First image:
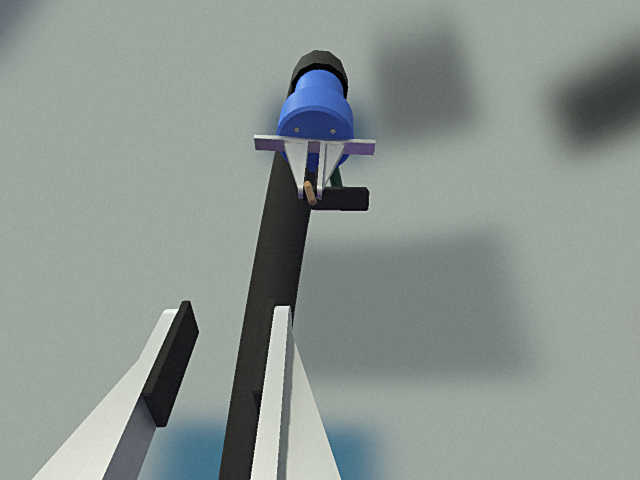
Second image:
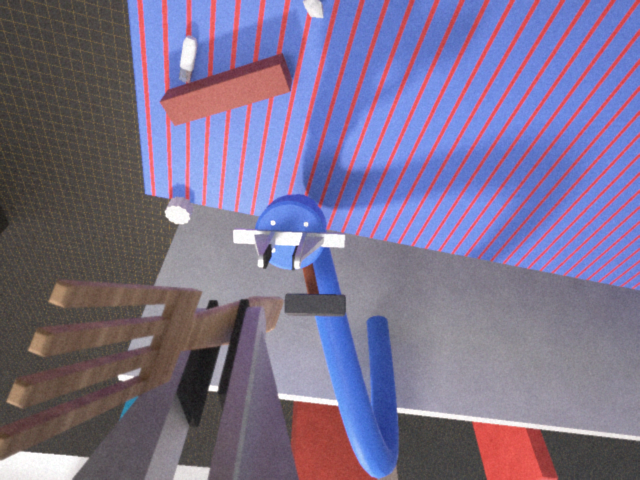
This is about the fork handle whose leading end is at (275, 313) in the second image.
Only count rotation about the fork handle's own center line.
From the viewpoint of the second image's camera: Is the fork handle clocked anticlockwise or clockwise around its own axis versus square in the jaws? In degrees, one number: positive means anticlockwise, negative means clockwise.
-20
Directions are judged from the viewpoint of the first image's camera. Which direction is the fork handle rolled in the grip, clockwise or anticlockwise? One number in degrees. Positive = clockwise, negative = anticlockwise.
-20
